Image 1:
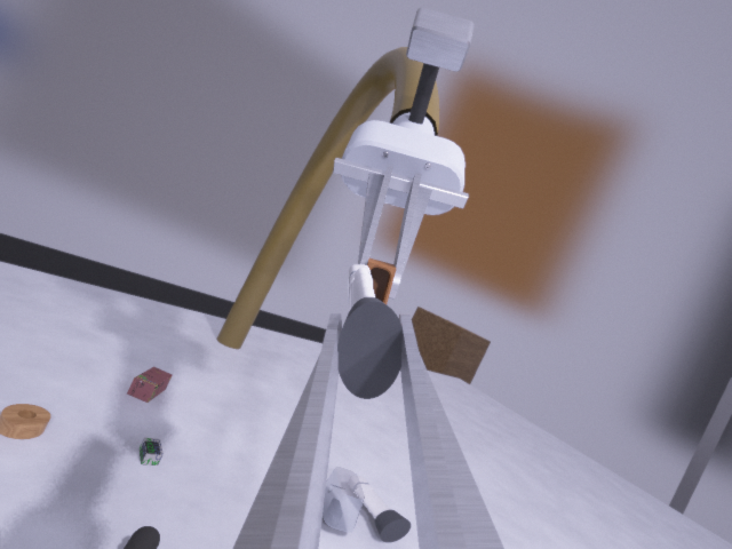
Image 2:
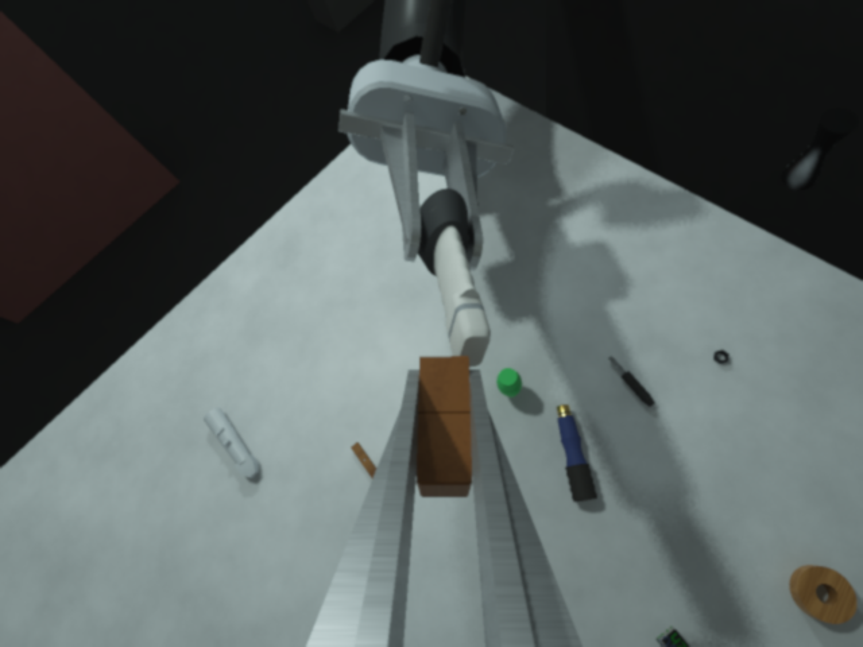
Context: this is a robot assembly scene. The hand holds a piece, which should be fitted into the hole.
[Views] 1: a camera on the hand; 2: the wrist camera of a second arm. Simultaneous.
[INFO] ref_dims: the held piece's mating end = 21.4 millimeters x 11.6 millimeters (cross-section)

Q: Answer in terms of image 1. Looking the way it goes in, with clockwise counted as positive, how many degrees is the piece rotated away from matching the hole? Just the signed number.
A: -12
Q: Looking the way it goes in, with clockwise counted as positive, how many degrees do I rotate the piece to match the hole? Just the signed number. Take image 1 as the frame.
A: +12
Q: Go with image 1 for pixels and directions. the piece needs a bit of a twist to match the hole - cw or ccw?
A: cw
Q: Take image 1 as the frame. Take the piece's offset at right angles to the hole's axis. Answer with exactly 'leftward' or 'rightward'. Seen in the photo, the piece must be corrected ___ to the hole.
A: rightward
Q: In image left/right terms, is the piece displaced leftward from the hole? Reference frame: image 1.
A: Yes
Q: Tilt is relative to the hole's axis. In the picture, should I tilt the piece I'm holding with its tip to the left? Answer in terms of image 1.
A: No
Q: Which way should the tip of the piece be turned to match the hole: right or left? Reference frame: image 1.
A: Right
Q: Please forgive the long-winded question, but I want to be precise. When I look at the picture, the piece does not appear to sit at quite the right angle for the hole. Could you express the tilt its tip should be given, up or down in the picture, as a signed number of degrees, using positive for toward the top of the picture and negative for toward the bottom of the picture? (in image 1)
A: -15°
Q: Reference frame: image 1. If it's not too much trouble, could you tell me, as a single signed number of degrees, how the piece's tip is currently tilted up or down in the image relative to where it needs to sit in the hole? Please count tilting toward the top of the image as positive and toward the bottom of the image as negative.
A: +15°
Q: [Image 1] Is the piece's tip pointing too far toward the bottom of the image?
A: No
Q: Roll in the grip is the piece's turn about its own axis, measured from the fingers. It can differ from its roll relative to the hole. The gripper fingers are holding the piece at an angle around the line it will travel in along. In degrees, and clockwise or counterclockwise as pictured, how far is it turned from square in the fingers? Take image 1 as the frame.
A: 4 degrees, clockwise
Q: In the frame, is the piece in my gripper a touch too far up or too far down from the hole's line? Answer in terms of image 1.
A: up
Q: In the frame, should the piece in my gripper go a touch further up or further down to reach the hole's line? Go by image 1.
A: down
